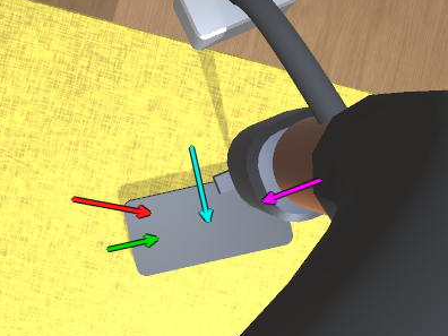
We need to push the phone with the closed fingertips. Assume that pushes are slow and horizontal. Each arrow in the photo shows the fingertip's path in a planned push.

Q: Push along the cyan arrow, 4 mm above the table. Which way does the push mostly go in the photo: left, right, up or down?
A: down

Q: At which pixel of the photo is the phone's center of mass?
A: (207, 222)

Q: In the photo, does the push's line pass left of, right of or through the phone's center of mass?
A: Through it

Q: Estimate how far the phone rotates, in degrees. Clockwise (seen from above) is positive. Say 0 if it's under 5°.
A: 0
